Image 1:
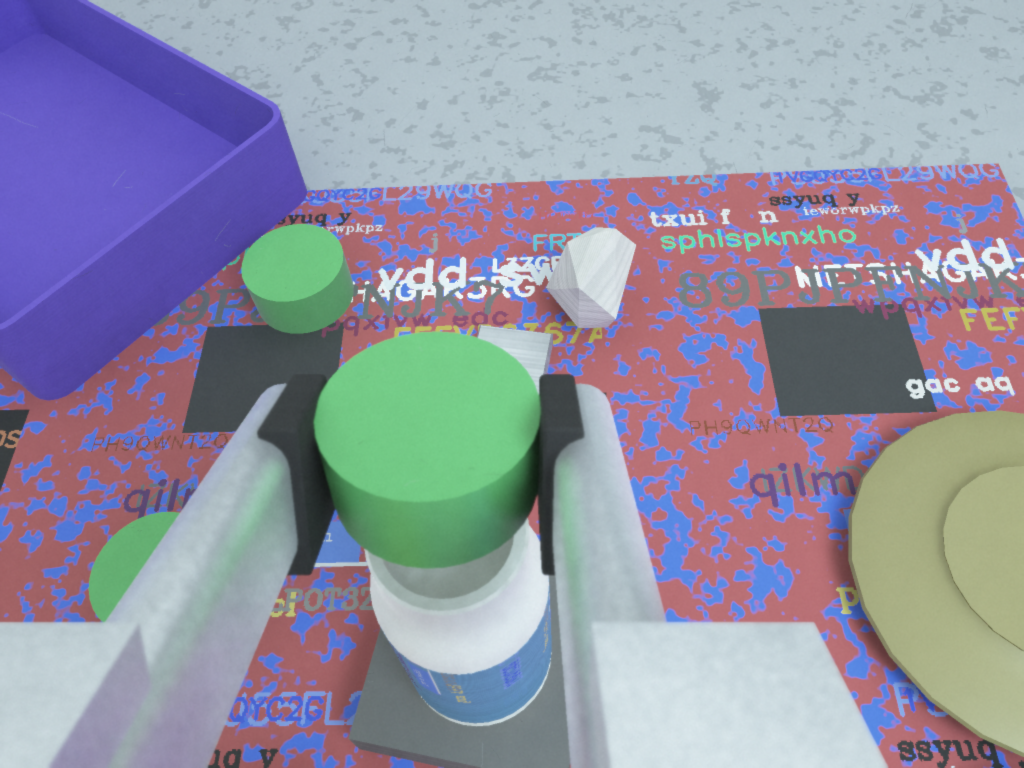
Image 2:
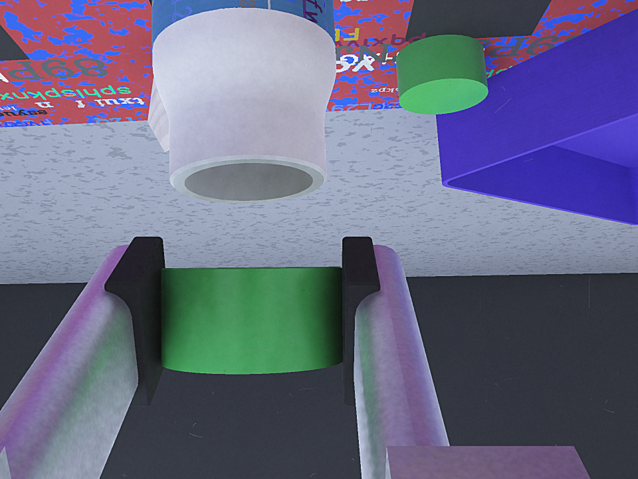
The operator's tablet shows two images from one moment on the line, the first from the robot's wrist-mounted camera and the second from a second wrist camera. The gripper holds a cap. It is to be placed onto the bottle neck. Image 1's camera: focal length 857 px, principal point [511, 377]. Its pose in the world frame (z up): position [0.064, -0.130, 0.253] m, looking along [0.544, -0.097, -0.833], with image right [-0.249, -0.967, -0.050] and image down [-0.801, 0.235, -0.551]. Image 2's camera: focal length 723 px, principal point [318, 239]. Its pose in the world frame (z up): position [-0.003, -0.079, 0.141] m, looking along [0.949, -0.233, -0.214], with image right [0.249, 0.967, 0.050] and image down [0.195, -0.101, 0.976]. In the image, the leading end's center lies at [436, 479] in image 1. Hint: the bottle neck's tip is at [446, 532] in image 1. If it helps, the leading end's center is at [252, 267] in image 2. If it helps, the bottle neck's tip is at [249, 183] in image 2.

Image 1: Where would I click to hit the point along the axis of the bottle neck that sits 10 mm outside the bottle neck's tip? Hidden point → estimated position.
[440, 511]
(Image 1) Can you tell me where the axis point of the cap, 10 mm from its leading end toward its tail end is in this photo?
[432, 444]
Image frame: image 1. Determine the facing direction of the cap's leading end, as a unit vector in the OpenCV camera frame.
[0.01, 0.69, 0.73]
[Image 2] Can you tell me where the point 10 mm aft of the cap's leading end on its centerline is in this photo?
[252, 315]
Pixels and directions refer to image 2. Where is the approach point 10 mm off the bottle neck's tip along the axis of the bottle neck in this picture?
[250, 229]
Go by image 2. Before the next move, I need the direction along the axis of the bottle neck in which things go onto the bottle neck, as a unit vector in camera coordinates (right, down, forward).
[-0.05, -0.98, 0.21]
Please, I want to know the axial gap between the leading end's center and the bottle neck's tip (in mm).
17
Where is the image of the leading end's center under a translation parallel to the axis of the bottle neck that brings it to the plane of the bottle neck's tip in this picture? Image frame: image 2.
[250, 187]
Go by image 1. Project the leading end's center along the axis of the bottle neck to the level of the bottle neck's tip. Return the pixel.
[447, 518]
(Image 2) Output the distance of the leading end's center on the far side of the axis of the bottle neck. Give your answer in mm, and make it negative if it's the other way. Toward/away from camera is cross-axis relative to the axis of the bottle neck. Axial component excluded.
3
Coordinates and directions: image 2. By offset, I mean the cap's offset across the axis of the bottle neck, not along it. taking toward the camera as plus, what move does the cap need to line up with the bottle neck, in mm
+3 mm
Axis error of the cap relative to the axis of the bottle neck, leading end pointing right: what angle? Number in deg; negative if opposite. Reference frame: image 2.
1
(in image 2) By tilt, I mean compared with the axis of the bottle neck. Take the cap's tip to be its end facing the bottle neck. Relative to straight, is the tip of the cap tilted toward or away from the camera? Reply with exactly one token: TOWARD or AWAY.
TOWARD
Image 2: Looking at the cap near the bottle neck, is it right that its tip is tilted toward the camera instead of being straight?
Yes
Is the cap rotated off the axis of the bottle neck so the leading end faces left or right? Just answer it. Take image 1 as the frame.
Left
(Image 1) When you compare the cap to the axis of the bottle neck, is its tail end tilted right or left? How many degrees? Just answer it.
5 deg right
